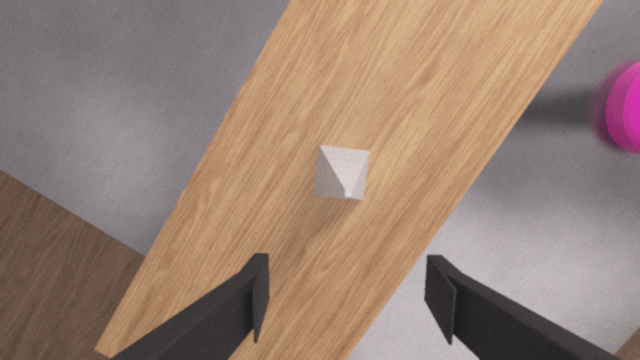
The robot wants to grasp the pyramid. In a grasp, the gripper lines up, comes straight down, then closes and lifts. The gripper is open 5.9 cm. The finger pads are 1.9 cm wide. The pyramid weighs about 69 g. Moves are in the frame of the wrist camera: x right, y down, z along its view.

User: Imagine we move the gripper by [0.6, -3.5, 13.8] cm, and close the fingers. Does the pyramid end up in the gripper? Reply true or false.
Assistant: true

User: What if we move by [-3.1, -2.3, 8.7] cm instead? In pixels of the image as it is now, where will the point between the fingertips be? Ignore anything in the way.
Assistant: [286, 201]

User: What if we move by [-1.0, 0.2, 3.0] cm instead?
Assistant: [320, 263]

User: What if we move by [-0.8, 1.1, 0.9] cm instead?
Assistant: [326, 297]

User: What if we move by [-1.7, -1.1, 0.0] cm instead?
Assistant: [302, 247]
